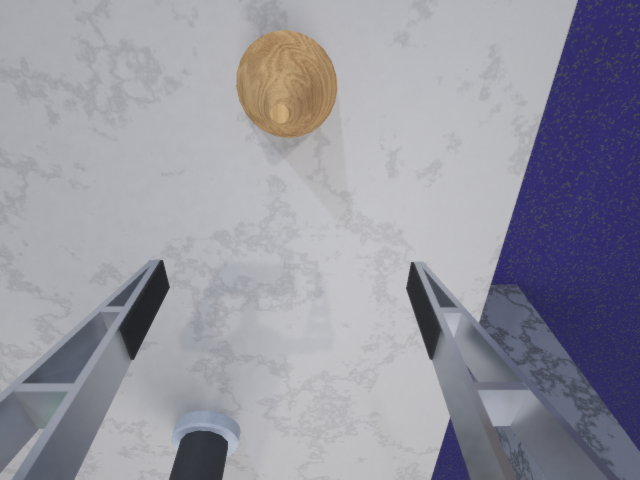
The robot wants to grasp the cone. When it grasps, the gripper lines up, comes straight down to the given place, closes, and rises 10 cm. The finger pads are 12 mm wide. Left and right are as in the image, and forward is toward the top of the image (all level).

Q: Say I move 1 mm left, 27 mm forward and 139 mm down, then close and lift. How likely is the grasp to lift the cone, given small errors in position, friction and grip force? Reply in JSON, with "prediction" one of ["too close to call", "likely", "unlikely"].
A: {"prediction": "likely"}

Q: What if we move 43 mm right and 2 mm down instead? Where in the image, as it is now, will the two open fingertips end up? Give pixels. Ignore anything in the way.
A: [290, 268] and [525, 270]

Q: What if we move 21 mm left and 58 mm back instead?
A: [148, 381] and [344, 381]

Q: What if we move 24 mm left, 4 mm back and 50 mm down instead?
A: [151, 216] and [332, 218]

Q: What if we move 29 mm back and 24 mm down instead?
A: [198, 291] and [388, 292]
